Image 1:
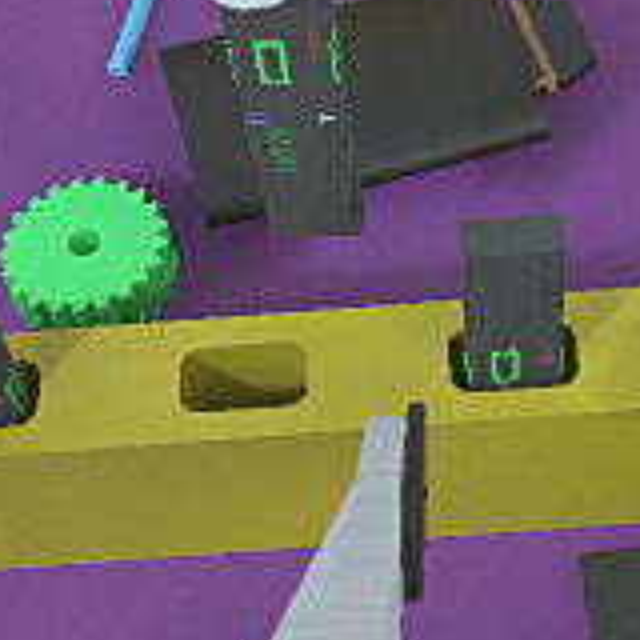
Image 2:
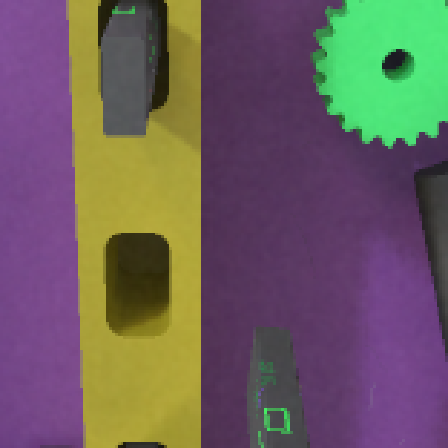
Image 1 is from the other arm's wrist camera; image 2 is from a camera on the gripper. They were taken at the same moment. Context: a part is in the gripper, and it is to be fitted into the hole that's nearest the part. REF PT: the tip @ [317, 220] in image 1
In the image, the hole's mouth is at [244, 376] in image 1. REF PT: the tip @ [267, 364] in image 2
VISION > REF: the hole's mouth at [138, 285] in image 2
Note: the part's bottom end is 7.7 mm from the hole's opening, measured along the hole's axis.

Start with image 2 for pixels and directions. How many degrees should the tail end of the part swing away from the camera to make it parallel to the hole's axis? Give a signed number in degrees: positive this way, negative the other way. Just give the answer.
0
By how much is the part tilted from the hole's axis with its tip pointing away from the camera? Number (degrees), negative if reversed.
0
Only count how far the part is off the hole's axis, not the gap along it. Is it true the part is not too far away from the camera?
No
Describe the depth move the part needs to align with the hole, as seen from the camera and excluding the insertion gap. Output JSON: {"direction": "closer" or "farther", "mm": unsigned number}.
{"direction": "closer", "mm": 13}
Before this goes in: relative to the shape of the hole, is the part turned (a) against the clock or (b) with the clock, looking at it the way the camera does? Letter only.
b
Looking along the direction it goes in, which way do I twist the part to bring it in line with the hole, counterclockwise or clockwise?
Twist it 6° counterclockwise.
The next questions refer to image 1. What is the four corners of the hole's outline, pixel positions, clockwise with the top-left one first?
[181, 349], [308, 339], [308, 404], [178, 414]
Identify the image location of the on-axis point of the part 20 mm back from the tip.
[302, 141]
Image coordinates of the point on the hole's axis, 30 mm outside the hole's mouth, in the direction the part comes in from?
[212, 267]
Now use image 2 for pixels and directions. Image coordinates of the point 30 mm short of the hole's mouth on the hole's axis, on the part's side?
[130, 343]
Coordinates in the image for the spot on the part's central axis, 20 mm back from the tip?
[273, 408]
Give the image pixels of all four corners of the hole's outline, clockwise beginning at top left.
[103, 232], [170, 232], [171, 336], [107, 336]
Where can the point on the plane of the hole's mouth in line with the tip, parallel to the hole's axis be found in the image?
[266, 349]
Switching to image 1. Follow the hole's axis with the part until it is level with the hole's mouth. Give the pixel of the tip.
[322, 248]
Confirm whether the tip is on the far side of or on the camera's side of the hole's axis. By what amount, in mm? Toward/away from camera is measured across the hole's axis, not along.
22 mm to the far side
